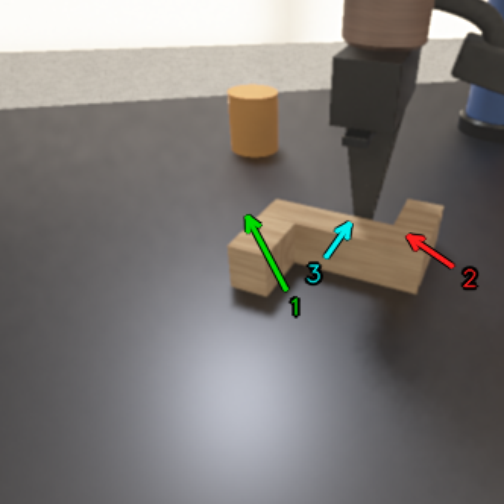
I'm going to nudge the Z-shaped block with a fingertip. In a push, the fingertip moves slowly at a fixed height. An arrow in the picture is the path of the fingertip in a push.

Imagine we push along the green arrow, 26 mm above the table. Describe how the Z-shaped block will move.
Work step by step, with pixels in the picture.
The push goes from (285, 289) to (247, 217).
In the picture, it goes mostly up.
The center of mass is at (342, 244). Projected to the push's height, it's at (343, 233).
The push's line passes left of the center of mass.
Pushing up, left of the center of mass, turns it clockwise.
Answer: It slides, and turns clockwise by about 35° (seen from above).
